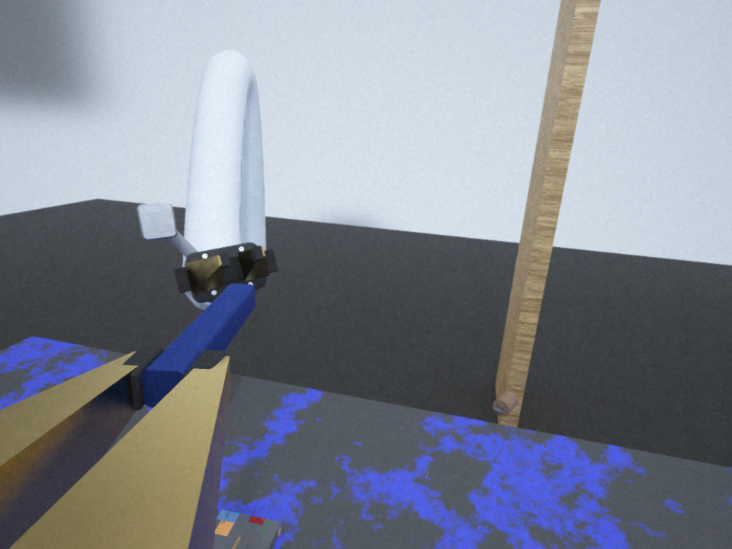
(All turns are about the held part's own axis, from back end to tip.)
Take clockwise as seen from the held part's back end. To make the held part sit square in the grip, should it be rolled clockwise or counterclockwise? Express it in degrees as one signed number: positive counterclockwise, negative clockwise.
0
